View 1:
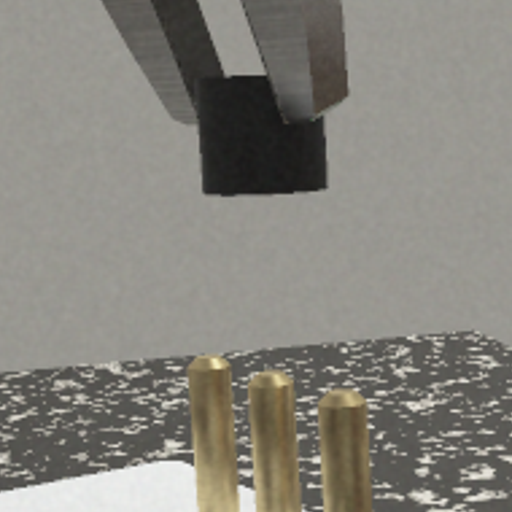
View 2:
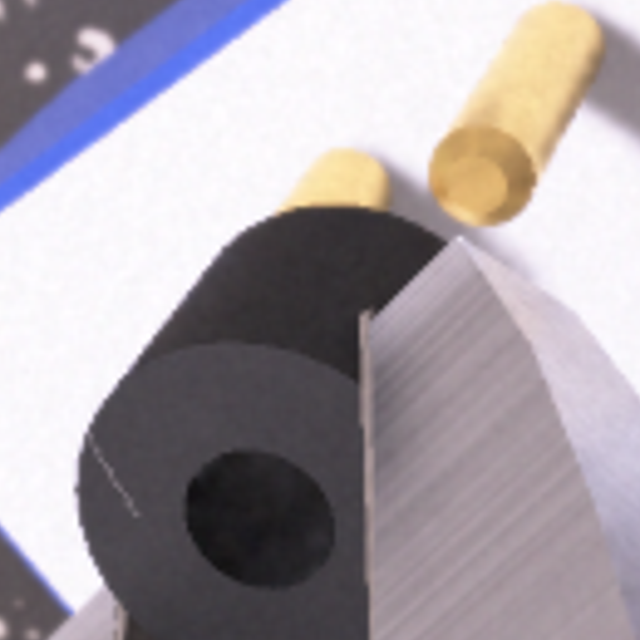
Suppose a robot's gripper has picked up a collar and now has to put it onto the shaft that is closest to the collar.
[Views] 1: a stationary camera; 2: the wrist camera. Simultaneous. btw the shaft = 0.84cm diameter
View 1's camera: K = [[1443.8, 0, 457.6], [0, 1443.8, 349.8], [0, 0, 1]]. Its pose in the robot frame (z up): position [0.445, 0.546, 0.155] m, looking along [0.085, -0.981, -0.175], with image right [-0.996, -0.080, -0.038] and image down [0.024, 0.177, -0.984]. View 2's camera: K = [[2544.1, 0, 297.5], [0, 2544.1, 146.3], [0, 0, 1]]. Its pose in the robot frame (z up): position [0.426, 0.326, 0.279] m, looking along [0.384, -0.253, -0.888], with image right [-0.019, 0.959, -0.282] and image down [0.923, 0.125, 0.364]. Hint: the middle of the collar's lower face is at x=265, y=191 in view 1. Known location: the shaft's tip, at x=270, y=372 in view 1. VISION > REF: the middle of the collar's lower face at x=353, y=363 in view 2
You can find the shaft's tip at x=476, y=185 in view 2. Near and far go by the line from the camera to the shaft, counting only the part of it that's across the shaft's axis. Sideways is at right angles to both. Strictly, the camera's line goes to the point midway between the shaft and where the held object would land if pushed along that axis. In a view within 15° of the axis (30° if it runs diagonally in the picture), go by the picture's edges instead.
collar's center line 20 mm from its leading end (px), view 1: x=258, y=77
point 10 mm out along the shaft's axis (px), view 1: x=266, y=318
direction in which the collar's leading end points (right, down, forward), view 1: [0.04, 0.98, 0.17]
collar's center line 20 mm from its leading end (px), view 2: x=260, y=518
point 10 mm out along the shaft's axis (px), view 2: x=445, y=237
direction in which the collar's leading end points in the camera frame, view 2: [0.28, -0.36, 0.89]
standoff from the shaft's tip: 33.0 mm
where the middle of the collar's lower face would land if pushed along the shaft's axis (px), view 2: x=468, y=170
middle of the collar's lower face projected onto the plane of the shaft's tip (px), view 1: x=276, y=372
